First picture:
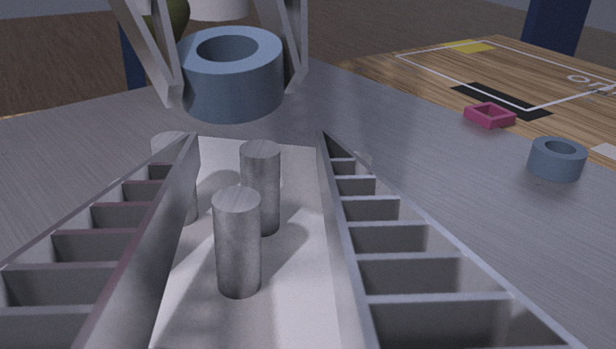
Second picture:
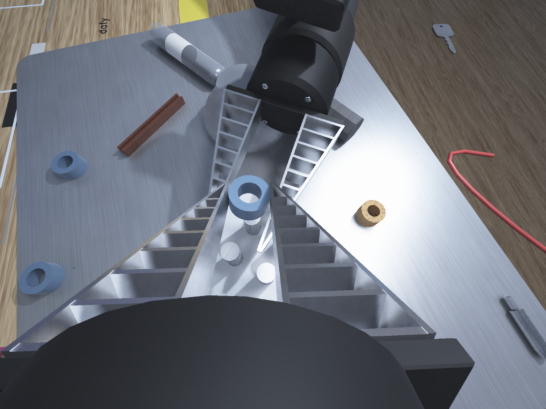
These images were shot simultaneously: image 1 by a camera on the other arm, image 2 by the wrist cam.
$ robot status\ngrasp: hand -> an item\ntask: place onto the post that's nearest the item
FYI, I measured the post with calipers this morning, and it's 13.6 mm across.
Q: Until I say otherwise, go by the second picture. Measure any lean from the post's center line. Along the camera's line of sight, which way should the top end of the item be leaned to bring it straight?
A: Toward the camera

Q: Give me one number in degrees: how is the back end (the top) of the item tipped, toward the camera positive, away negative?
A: -6°

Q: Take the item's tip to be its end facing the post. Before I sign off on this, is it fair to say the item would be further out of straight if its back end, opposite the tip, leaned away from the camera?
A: Yes

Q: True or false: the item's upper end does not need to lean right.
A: true

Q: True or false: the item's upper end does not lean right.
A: false
